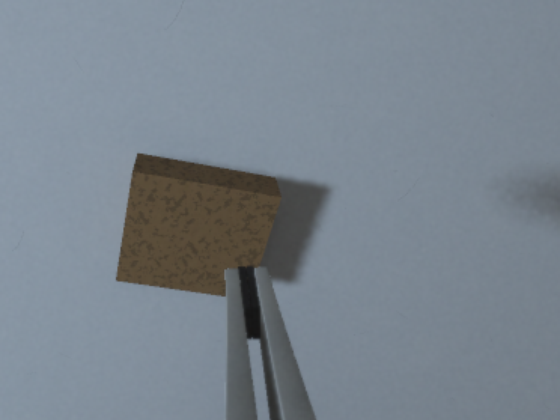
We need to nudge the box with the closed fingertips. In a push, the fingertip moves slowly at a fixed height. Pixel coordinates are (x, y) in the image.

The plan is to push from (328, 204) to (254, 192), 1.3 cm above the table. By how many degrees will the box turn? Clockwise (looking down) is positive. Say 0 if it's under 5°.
-15
